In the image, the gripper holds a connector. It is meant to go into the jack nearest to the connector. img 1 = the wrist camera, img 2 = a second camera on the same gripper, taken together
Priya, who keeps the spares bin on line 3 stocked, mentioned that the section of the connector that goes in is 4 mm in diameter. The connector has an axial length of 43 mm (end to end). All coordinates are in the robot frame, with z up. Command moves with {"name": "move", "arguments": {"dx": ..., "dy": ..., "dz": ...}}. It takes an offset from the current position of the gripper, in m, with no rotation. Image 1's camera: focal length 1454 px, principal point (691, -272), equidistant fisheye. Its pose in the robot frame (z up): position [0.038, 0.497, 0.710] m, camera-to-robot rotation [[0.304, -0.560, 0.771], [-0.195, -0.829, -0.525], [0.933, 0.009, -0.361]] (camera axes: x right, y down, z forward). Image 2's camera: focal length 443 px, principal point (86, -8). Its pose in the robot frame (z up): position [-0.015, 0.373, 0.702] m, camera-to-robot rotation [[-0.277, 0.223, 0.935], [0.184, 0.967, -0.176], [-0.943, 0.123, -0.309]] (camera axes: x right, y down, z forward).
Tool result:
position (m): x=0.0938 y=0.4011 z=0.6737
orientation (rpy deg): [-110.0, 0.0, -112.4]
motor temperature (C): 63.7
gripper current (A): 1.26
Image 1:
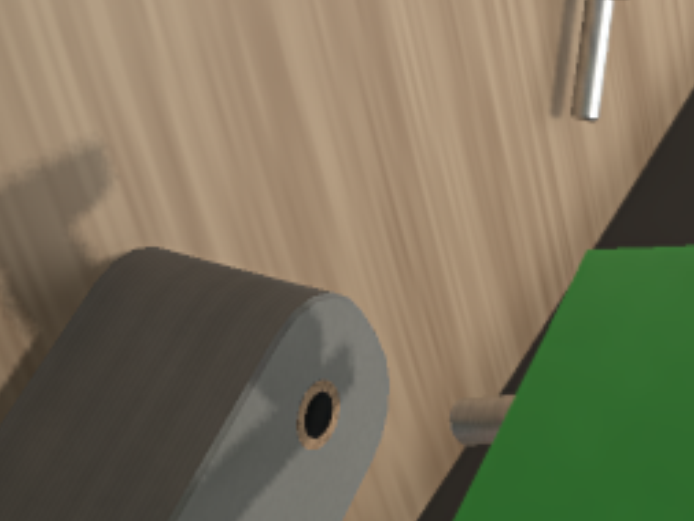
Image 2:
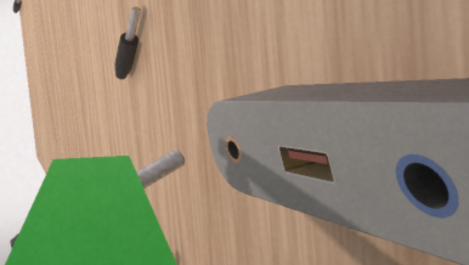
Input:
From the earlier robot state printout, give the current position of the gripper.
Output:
x=0.0938 y=0.4011 z=0.6737
